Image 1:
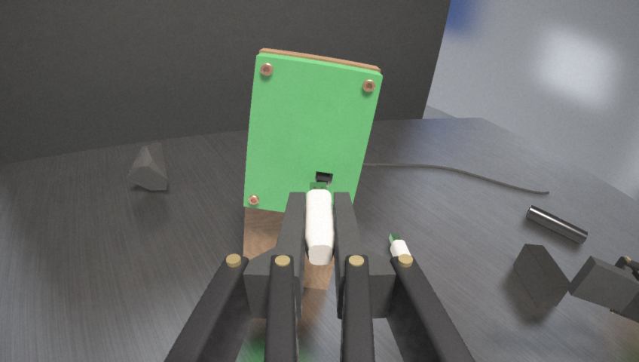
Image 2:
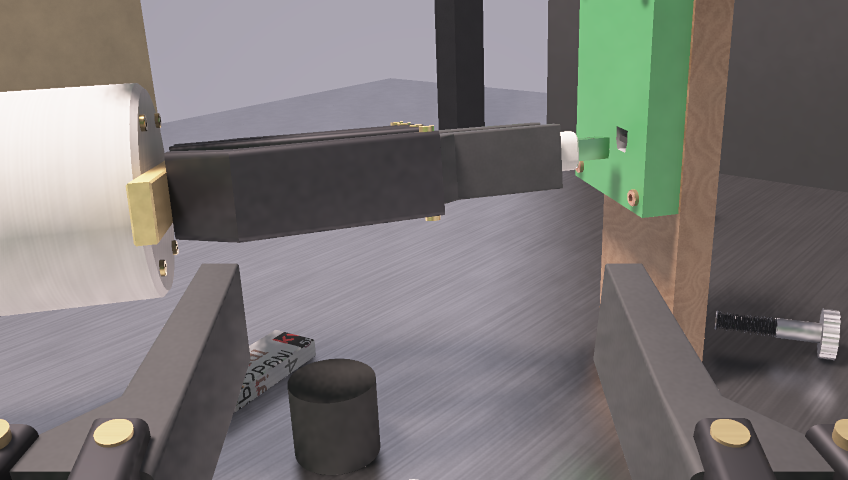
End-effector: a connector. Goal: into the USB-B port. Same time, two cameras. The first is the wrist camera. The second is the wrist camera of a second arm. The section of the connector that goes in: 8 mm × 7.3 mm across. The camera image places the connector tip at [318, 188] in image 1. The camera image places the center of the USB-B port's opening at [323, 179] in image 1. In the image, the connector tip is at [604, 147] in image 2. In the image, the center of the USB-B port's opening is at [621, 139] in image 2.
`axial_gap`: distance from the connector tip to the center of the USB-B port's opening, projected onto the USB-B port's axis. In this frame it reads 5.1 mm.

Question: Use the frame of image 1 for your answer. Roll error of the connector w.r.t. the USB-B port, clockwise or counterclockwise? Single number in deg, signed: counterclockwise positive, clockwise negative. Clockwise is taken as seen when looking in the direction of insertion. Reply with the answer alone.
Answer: 9
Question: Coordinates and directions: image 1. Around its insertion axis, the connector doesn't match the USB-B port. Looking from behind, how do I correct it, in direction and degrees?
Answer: Clockwise by 9°
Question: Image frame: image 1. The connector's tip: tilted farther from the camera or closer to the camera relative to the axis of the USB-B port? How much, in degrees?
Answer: 0°
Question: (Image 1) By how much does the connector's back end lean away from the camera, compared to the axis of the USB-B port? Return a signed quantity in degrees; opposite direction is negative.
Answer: 0
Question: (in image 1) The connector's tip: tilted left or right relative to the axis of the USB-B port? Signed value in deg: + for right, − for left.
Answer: -1
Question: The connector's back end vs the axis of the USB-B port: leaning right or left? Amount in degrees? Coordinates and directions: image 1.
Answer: right, 1°
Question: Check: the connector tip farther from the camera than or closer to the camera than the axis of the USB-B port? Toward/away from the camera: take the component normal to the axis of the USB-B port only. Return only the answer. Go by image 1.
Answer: farther
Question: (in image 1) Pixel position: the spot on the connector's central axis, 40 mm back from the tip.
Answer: [319, 238]
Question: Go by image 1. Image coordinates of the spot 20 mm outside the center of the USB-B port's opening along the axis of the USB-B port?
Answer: [323, 200]
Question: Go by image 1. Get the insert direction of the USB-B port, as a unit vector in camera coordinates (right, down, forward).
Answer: [0.00, -0.47, 0.89]
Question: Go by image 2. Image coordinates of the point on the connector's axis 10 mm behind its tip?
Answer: [577, 149]
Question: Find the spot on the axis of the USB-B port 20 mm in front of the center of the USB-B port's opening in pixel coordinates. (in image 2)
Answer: [566, 144]
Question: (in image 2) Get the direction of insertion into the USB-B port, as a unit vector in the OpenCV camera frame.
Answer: [0.98, -0.11, 0.18]
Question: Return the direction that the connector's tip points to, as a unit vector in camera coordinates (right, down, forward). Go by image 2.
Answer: [0.97, -0.11, 0.20]
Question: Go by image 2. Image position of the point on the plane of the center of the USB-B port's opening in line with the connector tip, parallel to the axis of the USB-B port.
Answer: [618, 146]
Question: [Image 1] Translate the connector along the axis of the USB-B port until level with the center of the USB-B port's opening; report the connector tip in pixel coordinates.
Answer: [318, 183]
